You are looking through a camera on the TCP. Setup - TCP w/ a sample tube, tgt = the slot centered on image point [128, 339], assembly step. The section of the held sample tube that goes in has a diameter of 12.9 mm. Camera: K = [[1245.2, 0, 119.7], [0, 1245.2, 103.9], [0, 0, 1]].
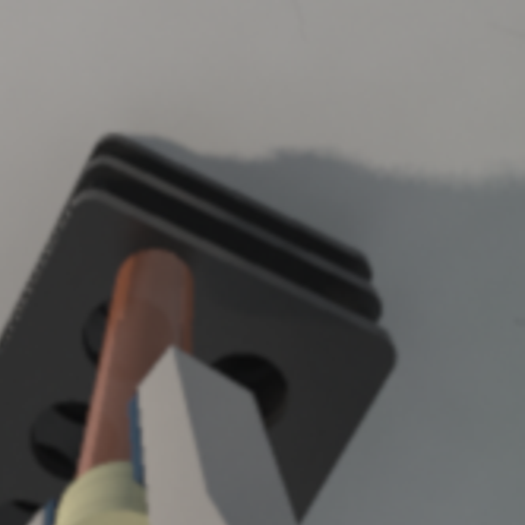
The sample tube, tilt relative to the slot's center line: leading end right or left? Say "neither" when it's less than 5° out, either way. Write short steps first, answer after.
Leading end at (155, 284)
50 mm back along its center line: (139, 419)
If it were straight, that would be at (133, 430)
The difference has a component of 4.1 px right
At about 7.69 px/mm, that's 4.1 / 7.69 = 0.5 mm
Its tail end leans asin(0.5 / 50) = 1° that way, so its leading end points left
So: neither
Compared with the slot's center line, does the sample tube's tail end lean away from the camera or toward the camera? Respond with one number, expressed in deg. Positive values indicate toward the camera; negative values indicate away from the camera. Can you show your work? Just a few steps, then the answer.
If it were straight, the sample tube would be seen about 22° from end-on
It's seen about 20° from end-on
Its tail end leans 22 - 20 = 2° toward the camera, so its leading end points away from the camera
So: +2
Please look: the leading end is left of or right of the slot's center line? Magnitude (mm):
right, 3.1 mm
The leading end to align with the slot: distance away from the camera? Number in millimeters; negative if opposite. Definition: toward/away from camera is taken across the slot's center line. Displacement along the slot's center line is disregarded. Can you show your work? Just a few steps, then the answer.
Leading end at (155, 284), slot at (128, 339)
Gap along the axis ≈ 6.4 mm
Pushed straight in, it lands at (157, 270)
Its miss has a component of 72.9 px toward the camera
Scale that way ≈ 5.28 px/mm
Offset = 72.9 / 5.28 = 13.8 mm
So: +13.8
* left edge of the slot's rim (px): (82, 331)
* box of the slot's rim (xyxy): [82, 296, 174, 381]
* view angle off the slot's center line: 25°
